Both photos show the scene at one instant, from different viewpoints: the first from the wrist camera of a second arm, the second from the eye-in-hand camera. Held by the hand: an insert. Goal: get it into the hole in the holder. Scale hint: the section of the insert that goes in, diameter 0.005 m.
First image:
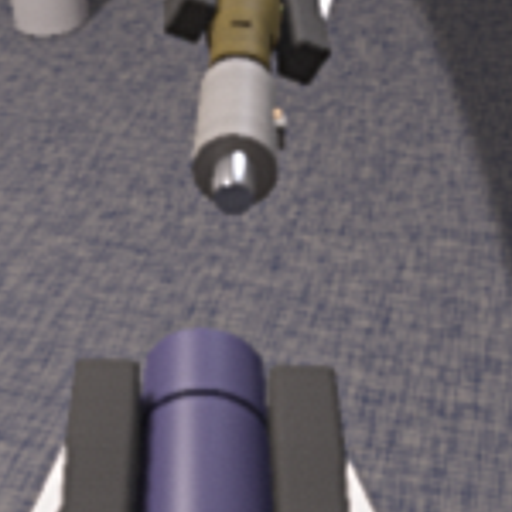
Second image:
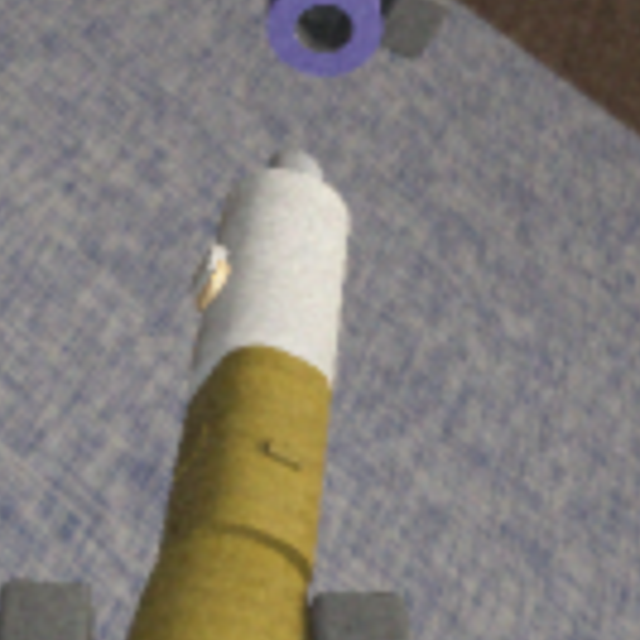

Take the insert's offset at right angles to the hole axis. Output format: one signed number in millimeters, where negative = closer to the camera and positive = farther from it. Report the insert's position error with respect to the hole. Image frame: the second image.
-1.3
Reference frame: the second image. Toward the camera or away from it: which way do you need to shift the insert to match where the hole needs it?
Away
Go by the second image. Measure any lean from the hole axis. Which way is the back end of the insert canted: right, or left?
It's canted left.
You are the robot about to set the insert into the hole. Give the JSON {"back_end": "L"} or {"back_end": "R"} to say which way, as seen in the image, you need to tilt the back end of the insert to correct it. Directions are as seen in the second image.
{"back_end": "R"}
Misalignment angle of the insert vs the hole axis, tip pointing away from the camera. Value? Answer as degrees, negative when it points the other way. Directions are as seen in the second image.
-4.6
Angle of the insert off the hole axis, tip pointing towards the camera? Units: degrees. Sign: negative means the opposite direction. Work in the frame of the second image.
4.6
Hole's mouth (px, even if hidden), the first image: (204, 372)
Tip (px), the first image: (233, 198)
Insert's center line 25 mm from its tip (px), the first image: (238, 95)
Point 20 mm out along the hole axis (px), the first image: (204, 228)
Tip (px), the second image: (292, 170)
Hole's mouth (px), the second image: (324, 29)
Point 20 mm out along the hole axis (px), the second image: (327, 144)
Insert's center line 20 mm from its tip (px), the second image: (266, 342)
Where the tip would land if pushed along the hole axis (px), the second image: (292, 18)
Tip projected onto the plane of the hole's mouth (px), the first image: (239, 376)
